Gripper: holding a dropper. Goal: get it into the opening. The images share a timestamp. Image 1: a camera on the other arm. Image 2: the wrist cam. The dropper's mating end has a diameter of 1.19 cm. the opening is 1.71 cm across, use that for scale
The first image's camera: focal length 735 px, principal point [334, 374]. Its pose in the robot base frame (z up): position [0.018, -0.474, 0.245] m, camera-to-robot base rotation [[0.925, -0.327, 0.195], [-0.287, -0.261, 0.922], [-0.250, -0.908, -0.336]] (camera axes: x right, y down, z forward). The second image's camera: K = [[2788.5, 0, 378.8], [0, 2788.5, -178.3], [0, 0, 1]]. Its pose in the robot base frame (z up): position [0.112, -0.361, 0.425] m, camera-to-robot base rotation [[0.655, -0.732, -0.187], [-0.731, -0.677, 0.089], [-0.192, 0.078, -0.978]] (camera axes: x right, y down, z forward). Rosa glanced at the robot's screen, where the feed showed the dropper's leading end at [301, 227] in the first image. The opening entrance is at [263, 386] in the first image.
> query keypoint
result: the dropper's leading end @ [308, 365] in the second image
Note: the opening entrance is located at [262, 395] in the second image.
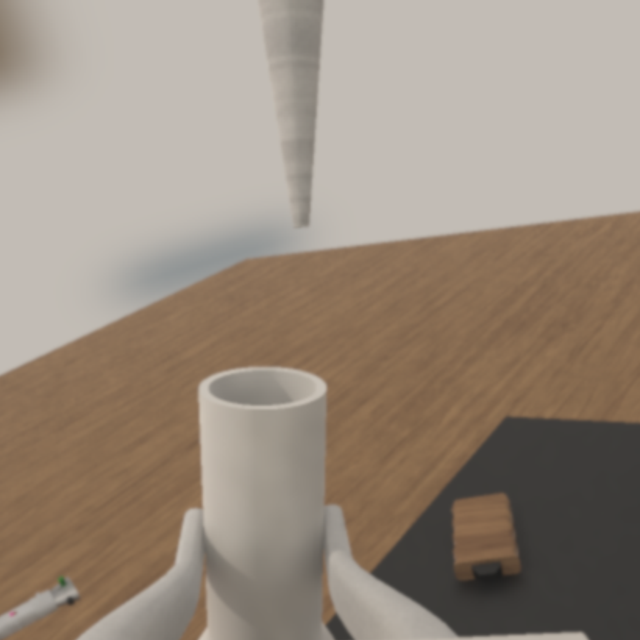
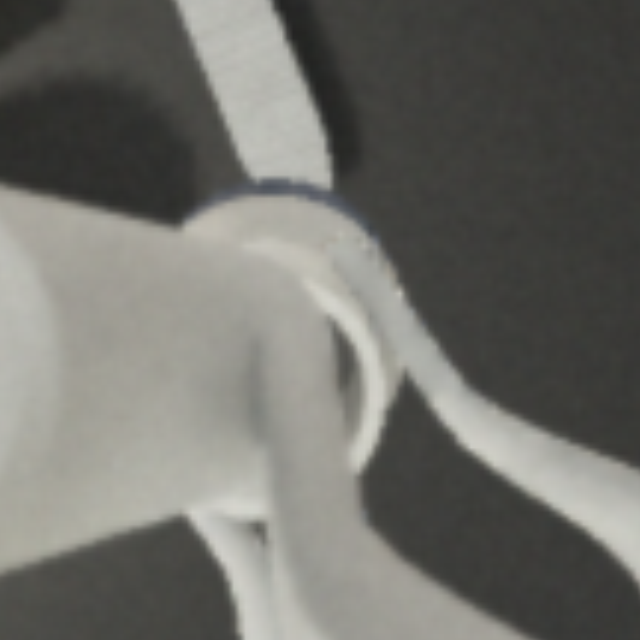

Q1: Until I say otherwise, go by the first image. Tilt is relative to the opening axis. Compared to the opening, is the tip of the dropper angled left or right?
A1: Right.

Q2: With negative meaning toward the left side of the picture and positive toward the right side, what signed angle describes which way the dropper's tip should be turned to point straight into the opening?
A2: -3°

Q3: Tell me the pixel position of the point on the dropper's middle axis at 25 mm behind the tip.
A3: [293, 50]

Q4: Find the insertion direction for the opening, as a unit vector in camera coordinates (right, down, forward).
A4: [-0.02, 0.95, 0.31]

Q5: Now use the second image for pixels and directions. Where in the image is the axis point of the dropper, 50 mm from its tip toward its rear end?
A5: [195, 369]

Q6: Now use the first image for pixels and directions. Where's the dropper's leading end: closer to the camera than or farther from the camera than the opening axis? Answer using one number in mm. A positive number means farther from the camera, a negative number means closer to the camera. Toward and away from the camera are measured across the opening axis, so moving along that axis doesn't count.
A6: 2

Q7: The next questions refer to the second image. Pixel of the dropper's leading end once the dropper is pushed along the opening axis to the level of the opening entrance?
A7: [308, 334]

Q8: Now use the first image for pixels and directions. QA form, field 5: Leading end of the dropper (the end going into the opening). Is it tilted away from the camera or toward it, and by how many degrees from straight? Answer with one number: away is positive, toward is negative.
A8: -9°

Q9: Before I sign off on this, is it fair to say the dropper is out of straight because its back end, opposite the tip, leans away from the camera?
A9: Yes

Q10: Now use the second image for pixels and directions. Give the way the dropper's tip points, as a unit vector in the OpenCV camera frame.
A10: [0.10, 0.19, 0.98]

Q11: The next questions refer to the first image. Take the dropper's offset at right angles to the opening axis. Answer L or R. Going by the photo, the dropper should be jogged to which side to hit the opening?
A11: L

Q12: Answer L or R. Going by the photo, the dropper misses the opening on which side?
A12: R

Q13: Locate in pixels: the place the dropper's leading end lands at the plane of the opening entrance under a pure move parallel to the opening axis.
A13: [300, 382]

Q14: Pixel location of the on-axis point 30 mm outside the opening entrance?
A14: [261, 190]

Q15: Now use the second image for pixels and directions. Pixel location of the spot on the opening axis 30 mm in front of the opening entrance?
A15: [256, 444]

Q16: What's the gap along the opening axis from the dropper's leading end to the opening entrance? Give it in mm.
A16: 25 mm

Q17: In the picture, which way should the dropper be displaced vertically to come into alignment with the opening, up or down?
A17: Down

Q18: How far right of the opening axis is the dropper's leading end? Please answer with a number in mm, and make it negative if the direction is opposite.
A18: 4
